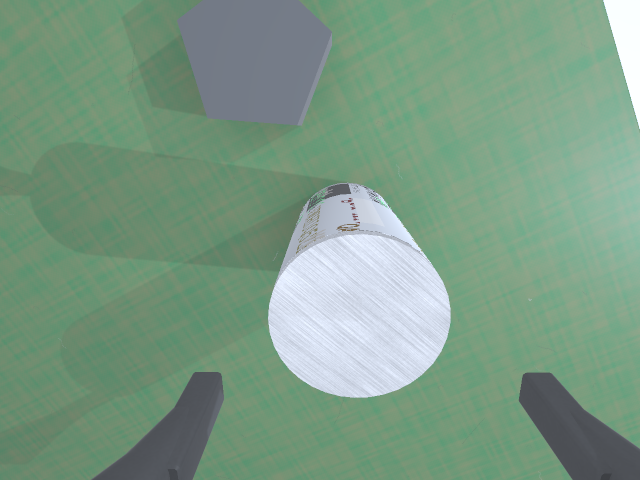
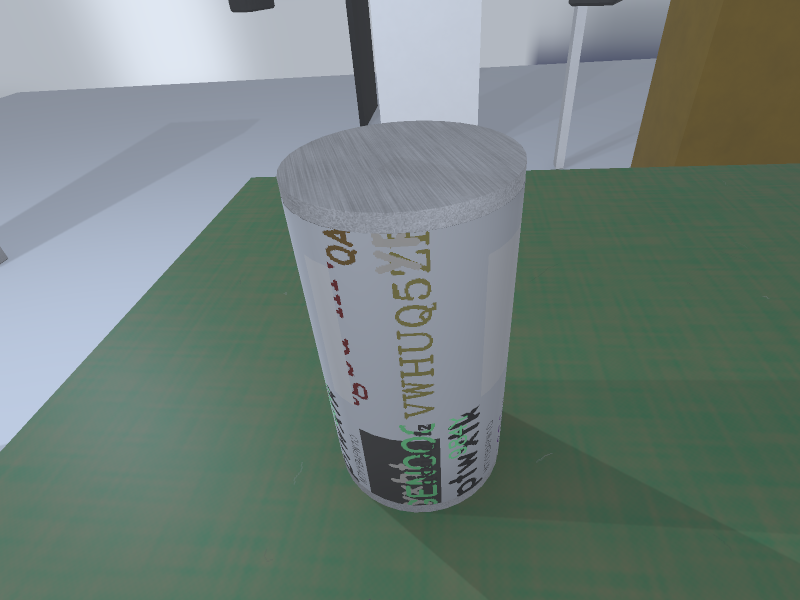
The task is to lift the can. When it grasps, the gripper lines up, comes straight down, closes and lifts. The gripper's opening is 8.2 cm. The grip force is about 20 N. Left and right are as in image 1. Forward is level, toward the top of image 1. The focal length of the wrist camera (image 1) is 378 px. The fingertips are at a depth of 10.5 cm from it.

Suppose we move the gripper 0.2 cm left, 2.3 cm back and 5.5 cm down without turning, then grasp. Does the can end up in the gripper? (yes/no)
no

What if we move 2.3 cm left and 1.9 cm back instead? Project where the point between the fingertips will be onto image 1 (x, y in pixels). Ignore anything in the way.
[289, 439]

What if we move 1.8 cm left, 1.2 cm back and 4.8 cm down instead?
[312, 333]

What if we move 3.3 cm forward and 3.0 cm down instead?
[364, 242]

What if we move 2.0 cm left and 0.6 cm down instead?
[298, 372]

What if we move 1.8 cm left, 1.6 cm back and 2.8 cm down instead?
[309, 372]

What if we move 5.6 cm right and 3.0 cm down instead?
[522, 333]
